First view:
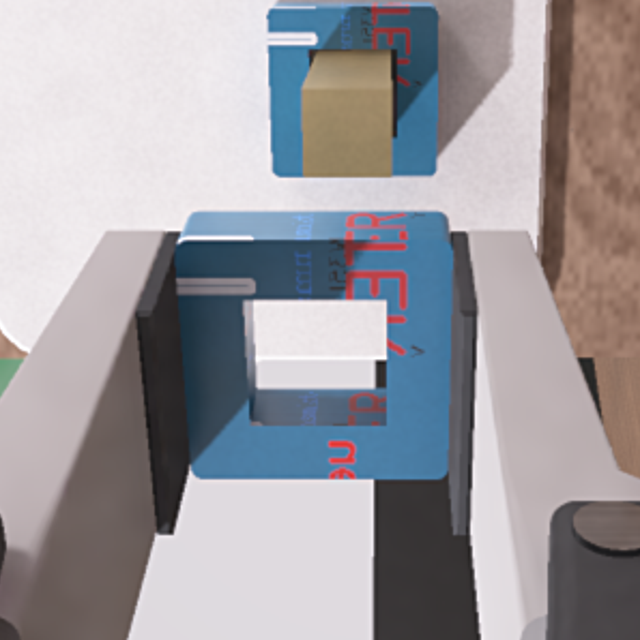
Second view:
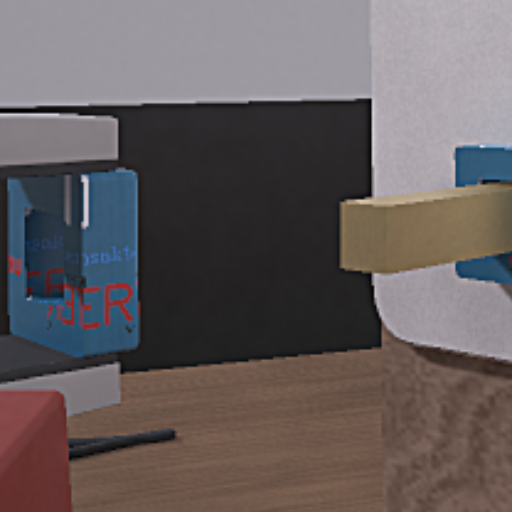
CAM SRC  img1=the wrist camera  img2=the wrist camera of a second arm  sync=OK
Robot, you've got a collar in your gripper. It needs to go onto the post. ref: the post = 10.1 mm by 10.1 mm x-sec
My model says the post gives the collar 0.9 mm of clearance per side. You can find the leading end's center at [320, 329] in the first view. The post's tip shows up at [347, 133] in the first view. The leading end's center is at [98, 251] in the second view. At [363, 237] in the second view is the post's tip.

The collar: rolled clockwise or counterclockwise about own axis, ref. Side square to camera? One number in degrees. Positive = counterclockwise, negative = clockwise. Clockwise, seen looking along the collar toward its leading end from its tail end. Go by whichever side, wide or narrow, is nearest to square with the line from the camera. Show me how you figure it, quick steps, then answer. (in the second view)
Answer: Across its leading end, its midline runs from [97, 165] to [99, 336]
Square to the camera, that would run from [92, 165] to [105, 337]
So it's rolled about 9° clockwise
Final answer: -9
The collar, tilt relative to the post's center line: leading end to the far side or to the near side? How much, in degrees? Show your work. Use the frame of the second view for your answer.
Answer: If it were straight, the collar would be seen about 59° from end-on
It's seen about 65° from end-on
Its tail end leans 65 - 59 = 6° to the far side, so its leading end points to the near side
Final answer: 6° to the near side
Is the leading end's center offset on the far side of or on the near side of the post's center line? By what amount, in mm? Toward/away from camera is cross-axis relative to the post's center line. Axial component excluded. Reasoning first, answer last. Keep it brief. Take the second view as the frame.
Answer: Leading end at [98, 251], post at [363, 237]
Gap along the axis ≈ 36.7 mm
Pushed straight on, it lands at [312, 222]
Its miss has a component of 48.2 px to the far side
Scale that way ≈ 4.38 px/mm
Offset = 48.2 / 4.38 = 11.0 mm
Final answer: 11.0 mm to the far side
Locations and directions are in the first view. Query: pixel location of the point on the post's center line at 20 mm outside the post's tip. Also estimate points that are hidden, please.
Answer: [341, 168]
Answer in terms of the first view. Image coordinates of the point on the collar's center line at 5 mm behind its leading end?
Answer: [317, 353]
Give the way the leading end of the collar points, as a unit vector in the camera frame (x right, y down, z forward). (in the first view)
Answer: [0.00, -0.45, 0.89]
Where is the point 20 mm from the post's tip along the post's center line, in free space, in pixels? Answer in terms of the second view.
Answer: [254, 254]
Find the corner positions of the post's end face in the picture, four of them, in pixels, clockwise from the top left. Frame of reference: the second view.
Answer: [340, 201], [386, 206], [387, 274], [340, 268]
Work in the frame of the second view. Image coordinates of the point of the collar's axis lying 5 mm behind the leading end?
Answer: [61, 255]
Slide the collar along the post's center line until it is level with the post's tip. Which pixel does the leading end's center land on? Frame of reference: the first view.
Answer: [335, 232]
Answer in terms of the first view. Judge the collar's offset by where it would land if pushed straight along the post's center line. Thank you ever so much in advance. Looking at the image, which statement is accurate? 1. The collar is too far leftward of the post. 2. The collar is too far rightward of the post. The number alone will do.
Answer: 1
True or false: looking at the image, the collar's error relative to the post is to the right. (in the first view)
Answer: False
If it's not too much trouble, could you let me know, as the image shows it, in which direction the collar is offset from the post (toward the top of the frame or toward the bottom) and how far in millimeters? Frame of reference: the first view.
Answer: Toward the bottom of the frame, 11.4 mm
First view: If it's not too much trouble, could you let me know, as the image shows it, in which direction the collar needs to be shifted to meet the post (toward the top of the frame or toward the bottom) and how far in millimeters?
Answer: Toward the top of the frame, 11.4 mm
